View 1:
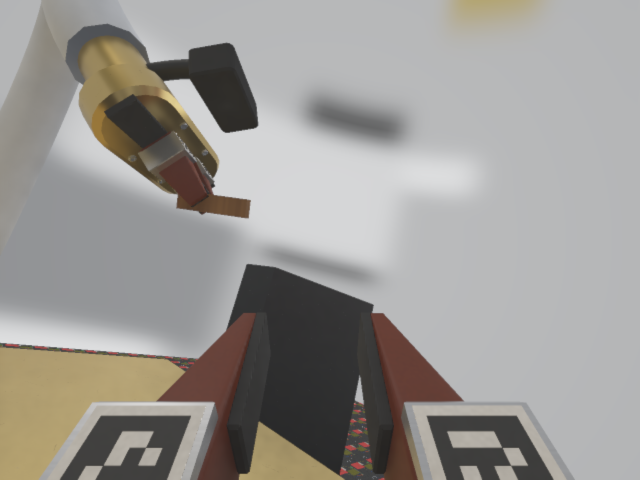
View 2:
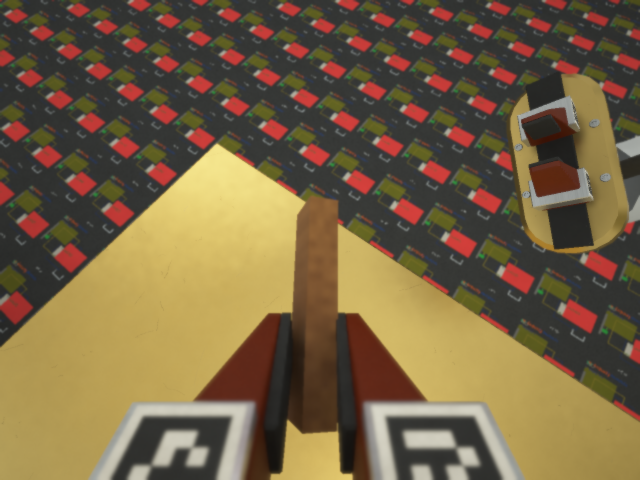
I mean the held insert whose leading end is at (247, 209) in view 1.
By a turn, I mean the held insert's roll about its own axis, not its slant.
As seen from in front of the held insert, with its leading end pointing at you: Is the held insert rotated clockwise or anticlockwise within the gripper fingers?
anticlockwise

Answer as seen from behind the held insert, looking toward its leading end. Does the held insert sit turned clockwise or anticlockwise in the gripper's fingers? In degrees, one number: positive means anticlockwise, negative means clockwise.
-19

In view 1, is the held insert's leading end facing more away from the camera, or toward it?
toward
